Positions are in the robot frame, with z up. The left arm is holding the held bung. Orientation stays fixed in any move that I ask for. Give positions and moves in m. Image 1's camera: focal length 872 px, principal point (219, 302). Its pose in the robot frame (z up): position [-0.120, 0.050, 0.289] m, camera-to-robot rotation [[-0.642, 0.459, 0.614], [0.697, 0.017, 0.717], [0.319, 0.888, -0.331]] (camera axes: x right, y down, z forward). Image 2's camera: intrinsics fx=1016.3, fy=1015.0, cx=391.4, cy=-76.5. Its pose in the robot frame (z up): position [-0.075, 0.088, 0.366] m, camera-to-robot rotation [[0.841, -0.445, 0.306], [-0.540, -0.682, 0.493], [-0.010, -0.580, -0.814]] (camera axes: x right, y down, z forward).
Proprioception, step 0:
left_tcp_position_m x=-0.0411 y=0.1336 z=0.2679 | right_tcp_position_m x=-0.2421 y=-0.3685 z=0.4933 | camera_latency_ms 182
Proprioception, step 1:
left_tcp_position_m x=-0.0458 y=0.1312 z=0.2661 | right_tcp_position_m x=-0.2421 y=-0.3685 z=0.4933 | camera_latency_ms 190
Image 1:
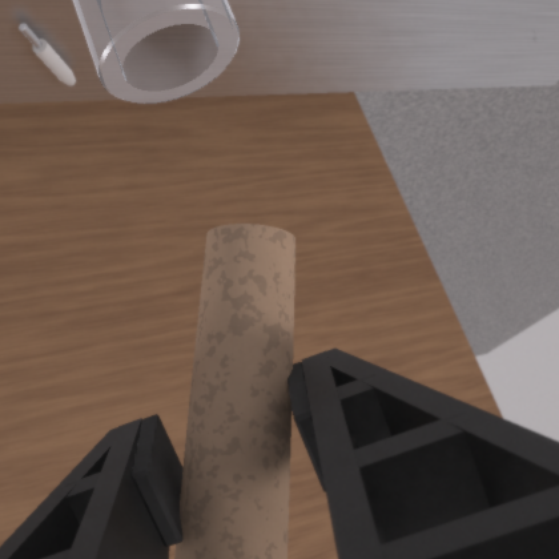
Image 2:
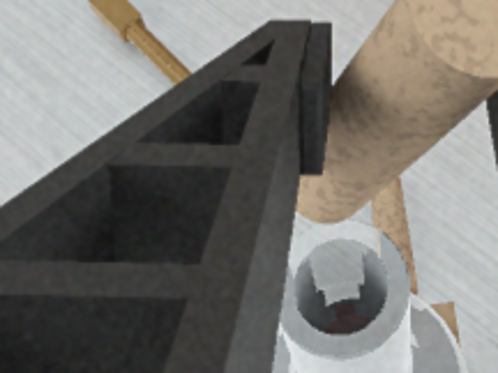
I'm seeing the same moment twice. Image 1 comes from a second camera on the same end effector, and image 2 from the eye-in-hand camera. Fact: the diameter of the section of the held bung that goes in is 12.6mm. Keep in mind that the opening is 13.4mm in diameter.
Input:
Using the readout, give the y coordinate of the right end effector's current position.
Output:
-0.3685
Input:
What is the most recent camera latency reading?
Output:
190 ms
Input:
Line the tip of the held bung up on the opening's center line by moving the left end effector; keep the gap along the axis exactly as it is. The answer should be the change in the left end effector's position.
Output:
x=-0.0022 y=-0.0053 z=0.0000
